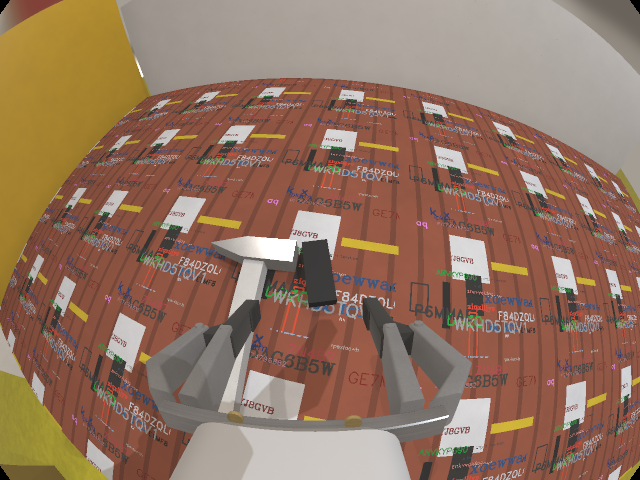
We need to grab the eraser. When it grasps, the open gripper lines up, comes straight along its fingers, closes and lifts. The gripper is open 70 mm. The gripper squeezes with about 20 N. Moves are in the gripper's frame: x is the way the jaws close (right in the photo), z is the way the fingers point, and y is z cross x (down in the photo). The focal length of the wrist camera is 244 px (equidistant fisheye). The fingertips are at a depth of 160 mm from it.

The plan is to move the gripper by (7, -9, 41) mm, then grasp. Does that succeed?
No
